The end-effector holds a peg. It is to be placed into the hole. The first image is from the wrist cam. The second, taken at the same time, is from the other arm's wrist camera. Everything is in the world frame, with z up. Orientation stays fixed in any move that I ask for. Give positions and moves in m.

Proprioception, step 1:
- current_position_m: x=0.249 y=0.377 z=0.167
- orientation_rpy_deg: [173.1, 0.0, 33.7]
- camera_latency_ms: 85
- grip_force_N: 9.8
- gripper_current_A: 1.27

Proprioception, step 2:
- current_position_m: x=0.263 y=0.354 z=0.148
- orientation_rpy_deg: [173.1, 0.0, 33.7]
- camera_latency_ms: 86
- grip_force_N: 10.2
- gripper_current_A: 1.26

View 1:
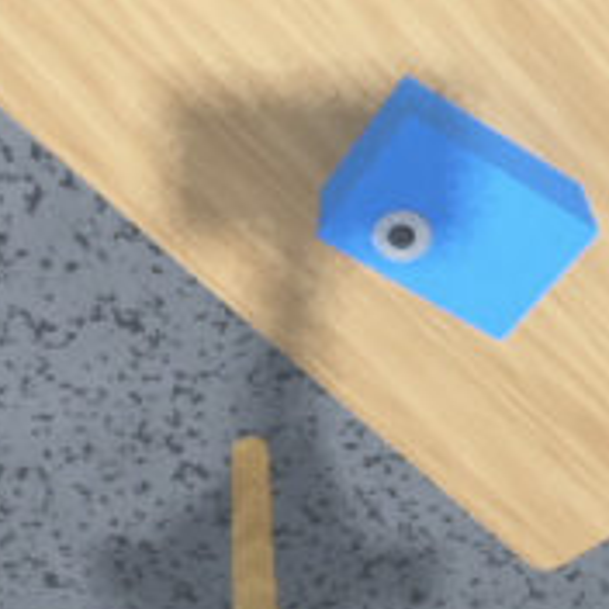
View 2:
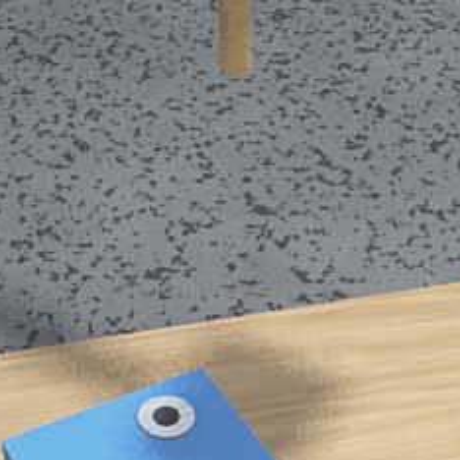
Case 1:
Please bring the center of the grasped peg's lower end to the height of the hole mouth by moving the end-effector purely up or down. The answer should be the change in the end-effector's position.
x=0.000 y=0.000 z=-0.077
